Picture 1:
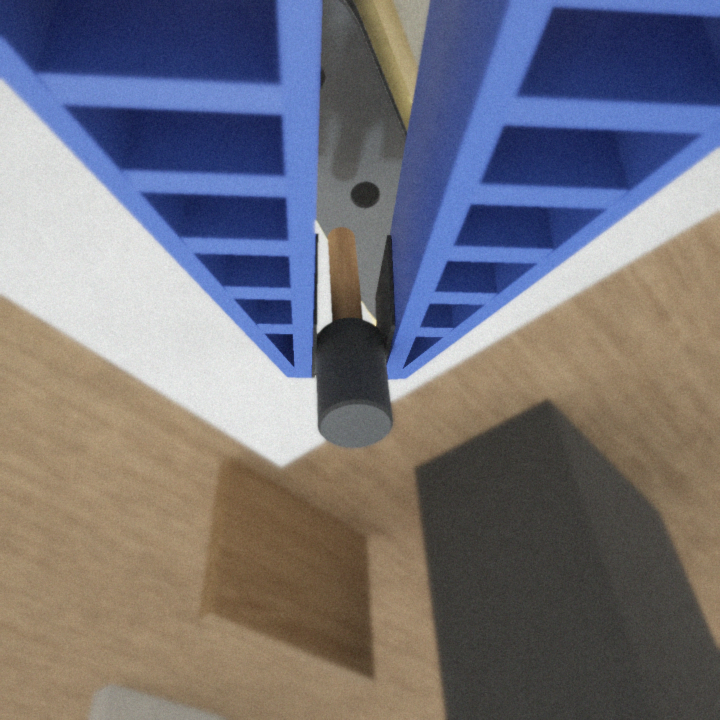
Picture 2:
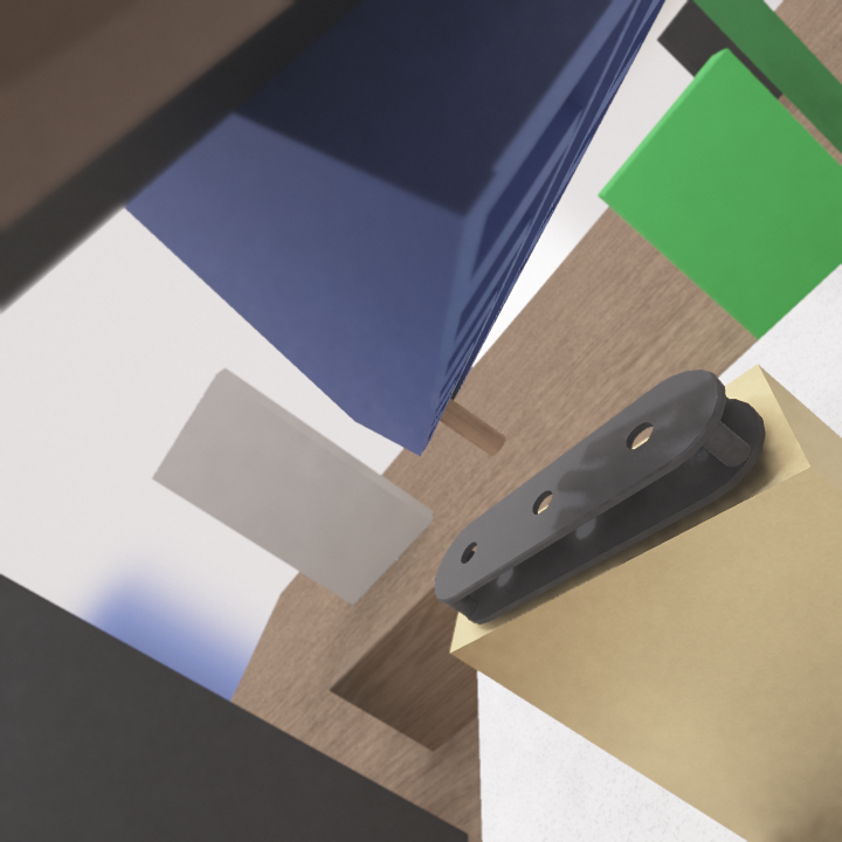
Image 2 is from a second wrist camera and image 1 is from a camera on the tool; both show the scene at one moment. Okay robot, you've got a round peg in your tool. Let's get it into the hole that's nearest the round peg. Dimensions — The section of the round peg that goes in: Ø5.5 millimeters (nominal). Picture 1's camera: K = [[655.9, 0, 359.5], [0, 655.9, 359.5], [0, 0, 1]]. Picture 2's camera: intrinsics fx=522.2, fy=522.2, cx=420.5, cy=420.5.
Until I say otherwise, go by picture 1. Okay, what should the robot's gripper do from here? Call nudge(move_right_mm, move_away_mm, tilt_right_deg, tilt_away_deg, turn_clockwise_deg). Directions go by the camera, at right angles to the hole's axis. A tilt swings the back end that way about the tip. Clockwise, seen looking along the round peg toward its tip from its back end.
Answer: nudge(5.6, -0.6, -1, -2, 0)

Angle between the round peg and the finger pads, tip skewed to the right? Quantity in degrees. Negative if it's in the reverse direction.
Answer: -1
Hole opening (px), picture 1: (365,195)
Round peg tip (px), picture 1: (341,238)
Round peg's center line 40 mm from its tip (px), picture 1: (352,388)
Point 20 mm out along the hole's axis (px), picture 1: (370,248)
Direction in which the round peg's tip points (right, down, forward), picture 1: [-0.07, -0.72, 0.69]
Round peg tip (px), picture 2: (498,446)
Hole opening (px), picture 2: (542,502)
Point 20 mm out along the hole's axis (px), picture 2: (473,451)
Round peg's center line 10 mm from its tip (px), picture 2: (462,421)
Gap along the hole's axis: 15.0 mm
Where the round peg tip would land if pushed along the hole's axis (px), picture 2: (547,482)
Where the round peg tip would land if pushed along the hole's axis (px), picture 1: (339,199)
